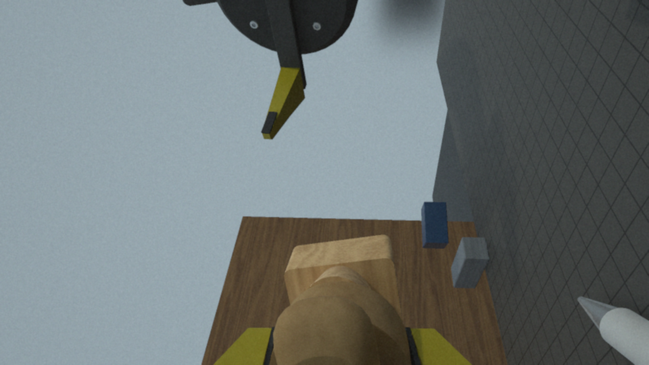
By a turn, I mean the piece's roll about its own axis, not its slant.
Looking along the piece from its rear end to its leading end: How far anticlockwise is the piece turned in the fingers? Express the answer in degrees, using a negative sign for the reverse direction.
10

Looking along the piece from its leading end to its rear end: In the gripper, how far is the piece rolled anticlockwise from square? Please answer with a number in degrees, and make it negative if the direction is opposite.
-10

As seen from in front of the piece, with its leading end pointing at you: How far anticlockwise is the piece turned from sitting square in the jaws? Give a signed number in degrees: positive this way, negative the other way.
-10
